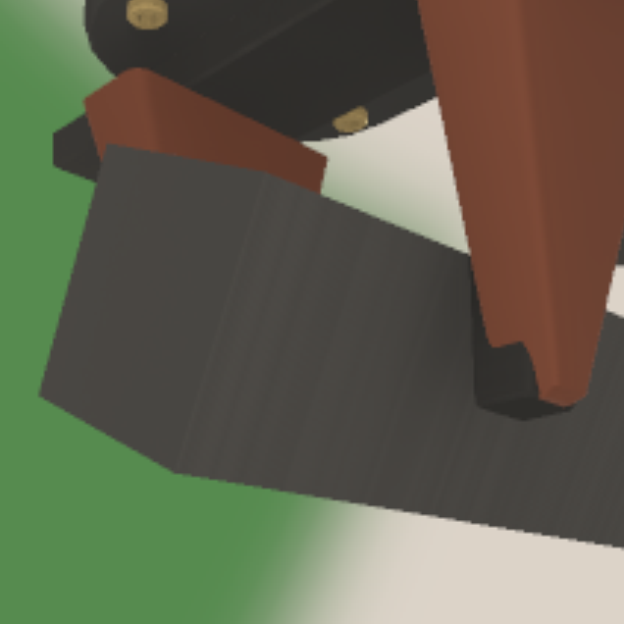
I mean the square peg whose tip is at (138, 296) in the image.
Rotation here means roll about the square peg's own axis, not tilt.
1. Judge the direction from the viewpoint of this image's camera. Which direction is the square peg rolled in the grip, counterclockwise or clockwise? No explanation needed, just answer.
clockwise
